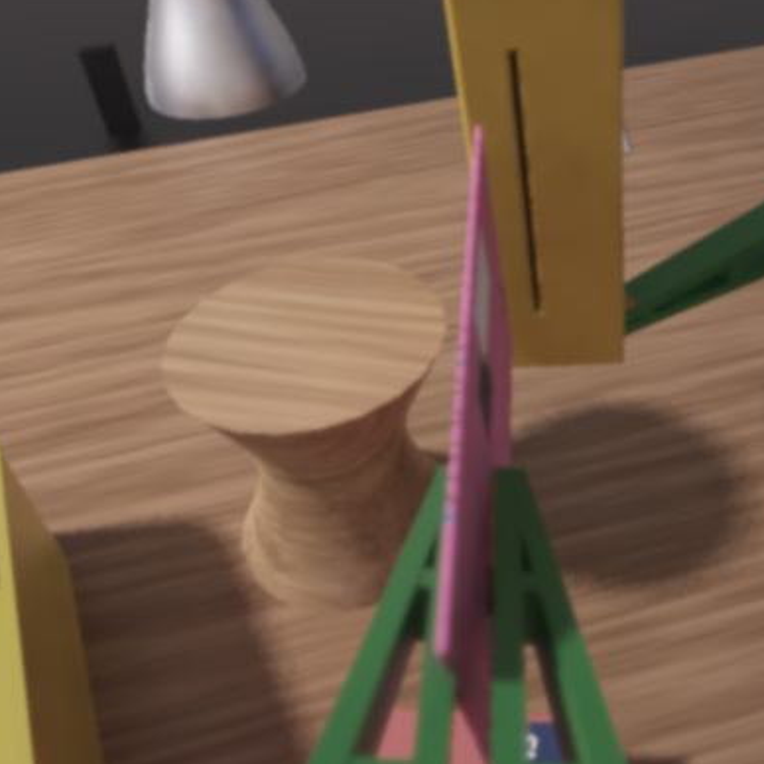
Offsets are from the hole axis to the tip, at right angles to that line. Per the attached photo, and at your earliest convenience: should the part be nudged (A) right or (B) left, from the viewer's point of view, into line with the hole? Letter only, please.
A
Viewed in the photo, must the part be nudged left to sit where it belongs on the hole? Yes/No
No
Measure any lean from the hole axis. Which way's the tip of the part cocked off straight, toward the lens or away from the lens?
Toward
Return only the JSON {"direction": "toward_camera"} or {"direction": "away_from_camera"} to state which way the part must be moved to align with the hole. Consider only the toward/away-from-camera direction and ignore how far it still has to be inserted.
{"direction": "toward_camera"}
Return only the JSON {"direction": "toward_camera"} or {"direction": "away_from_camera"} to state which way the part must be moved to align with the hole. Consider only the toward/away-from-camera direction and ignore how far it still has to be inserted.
{"direction": "toward_camera"}
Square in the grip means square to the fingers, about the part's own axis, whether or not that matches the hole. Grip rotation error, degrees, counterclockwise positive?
+8.3°
